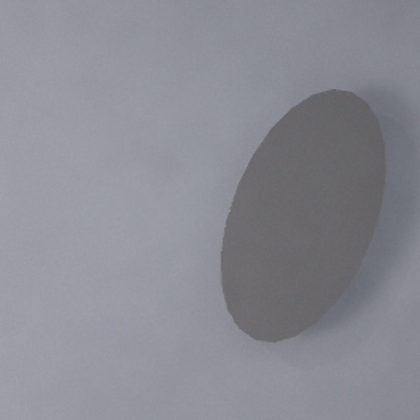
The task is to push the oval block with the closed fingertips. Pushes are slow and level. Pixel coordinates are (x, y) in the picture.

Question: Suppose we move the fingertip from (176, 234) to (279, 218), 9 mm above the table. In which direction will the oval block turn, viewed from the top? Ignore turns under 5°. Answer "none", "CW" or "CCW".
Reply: none

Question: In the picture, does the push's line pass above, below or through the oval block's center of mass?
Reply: Through it

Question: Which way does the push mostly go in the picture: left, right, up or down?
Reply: right
